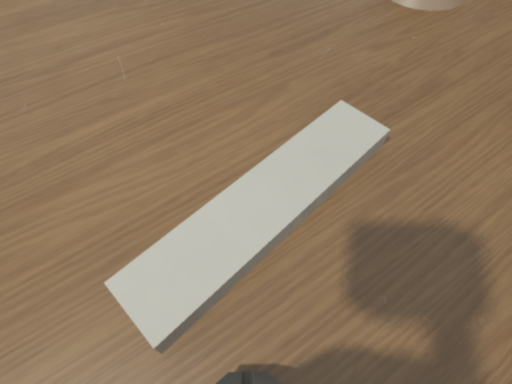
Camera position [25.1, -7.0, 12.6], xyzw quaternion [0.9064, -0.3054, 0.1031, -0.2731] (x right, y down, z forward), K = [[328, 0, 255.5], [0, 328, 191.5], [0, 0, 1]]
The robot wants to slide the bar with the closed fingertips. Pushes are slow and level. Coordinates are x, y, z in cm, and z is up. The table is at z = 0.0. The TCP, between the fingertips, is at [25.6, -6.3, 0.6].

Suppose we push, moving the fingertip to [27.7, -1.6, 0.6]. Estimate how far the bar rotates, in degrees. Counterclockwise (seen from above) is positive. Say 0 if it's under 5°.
-17

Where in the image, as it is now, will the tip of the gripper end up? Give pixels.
[219, 236]

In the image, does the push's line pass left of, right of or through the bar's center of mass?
Left of it

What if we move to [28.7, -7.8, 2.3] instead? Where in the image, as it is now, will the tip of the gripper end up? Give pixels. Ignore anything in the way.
[367, 346]

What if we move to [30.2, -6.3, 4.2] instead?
[380, 250]

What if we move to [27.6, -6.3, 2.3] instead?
[302, 325]

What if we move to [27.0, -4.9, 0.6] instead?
[254, 316]

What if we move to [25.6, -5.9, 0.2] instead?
[241, 369]
